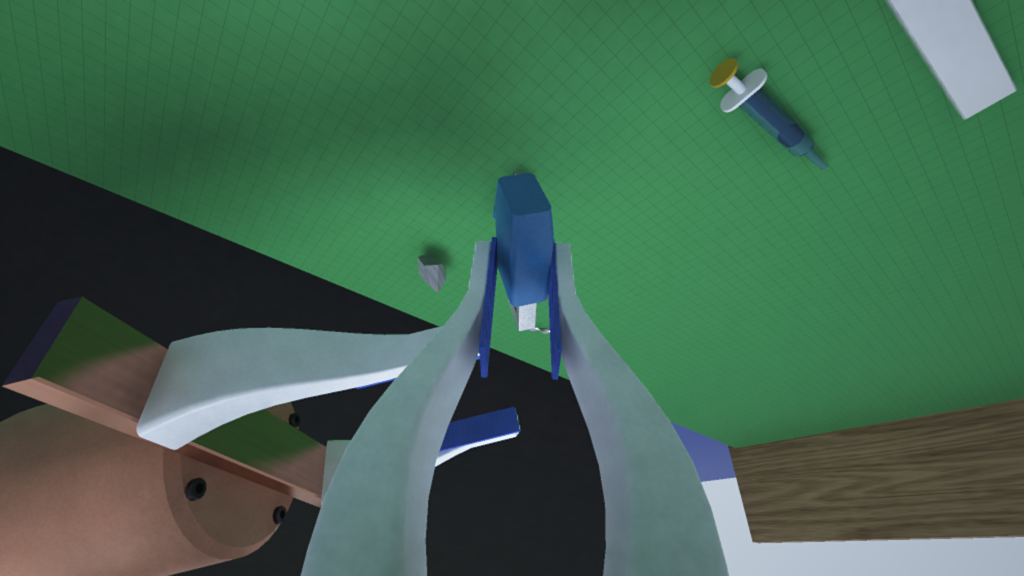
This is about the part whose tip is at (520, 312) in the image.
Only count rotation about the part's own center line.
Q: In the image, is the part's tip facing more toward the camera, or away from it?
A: away
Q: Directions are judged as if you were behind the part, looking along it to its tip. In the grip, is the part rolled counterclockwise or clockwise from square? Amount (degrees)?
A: counterclockwise, 17°
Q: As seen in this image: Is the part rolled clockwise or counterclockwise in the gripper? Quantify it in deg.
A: counterclockwise, 17°
